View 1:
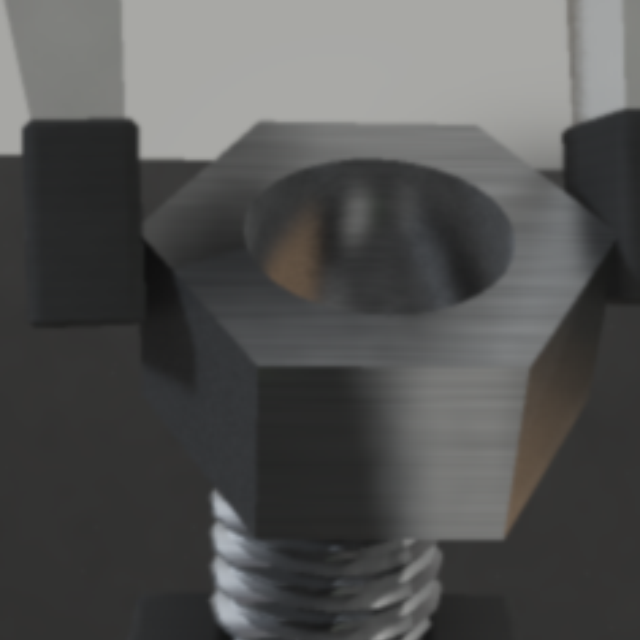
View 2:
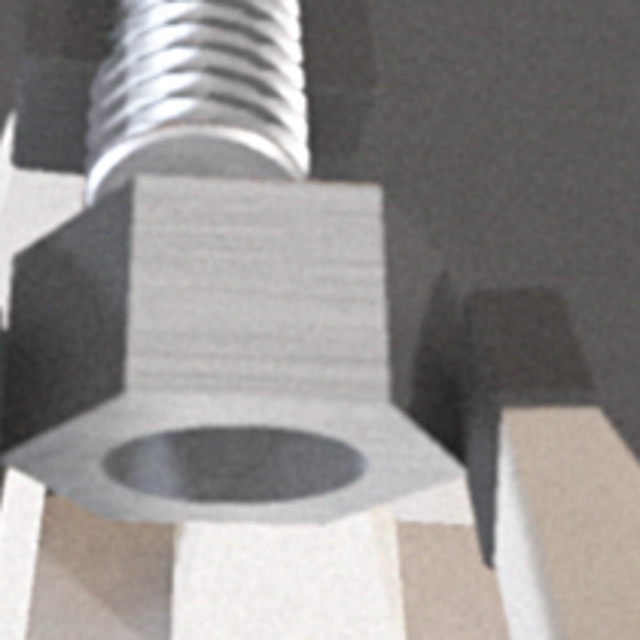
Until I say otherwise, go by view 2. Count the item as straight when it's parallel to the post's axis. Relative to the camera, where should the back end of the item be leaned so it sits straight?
Toward the camera
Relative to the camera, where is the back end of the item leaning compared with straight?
Away from the camera
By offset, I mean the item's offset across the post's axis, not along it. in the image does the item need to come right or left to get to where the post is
left
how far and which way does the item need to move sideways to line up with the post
3.3 mm left
